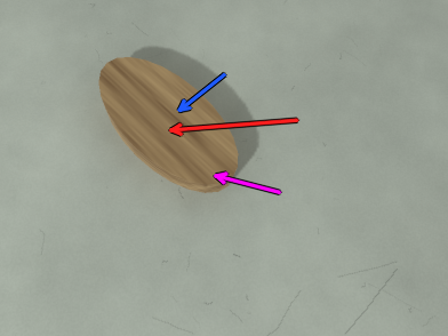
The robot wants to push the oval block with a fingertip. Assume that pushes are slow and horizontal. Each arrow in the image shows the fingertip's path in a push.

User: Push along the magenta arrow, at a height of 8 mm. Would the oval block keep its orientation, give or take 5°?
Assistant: No
